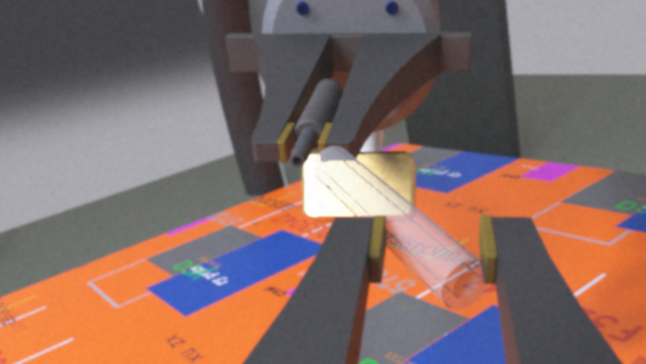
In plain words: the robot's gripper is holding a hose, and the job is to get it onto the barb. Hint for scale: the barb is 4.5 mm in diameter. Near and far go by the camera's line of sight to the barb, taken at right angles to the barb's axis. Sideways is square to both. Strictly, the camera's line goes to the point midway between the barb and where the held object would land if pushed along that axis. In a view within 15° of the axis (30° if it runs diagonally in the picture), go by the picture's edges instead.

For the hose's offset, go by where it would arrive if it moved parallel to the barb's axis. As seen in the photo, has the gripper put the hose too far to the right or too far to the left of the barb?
It has put it too far to the right.

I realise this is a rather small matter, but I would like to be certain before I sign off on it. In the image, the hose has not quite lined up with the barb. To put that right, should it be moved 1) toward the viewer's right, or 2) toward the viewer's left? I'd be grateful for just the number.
2

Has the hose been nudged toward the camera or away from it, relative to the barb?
Toward it

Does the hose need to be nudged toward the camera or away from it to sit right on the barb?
Away from it

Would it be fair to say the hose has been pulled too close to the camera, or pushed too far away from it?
pulled

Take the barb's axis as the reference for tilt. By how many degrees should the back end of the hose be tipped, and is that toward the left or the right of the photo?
27°, toward the left.

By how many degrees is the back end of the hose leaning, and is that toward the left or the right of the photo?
27°, toward the right.

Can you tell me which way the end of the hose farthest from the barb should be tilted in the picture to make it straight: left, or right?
Left
